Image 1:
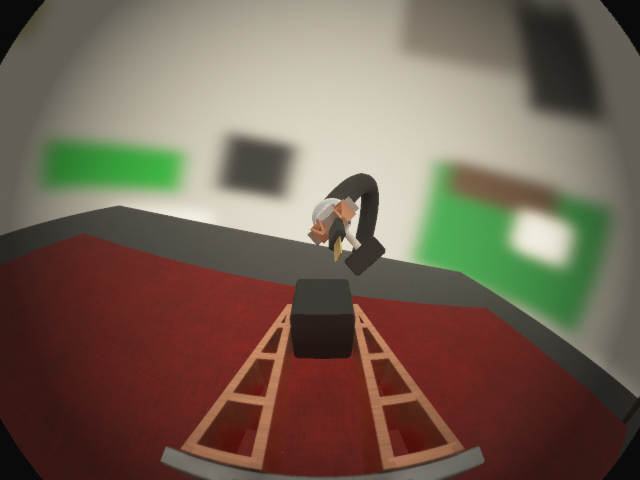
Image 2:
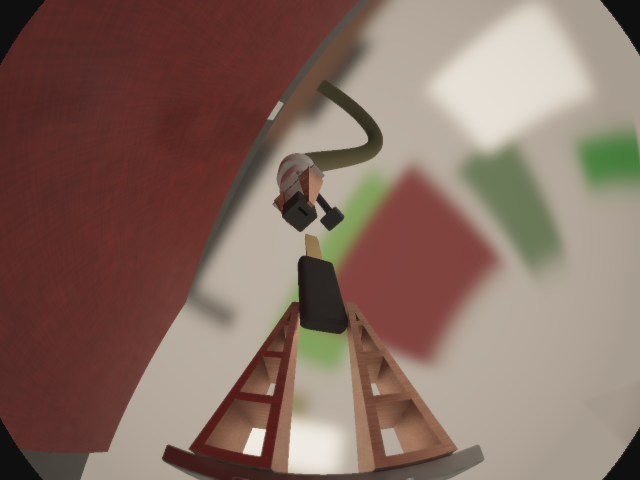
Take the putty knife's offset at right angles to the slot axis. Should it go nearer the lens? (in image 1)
Yes
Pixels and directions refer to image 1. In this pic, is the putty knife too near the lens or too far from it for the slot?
Too far
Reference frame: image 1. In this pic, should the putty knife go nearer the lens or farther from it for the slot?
Nearer
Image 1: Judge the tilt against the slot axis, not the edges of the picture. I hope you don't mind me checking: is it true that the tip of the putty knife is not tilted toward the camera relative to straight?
No
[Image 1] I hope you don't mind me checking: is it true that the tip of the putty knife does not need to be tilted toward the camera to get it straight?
Yes
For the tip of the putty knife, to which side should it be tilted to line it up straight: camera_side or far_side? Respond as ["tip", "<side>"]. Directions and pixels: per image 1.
["tip", "far_side"]
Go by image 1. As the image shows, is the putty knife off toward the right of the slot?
Yes
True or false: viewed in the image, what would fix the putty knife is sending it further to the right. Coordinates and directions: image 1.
False
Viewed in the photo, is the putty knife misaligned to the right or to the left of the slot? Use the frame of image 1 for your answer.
Right
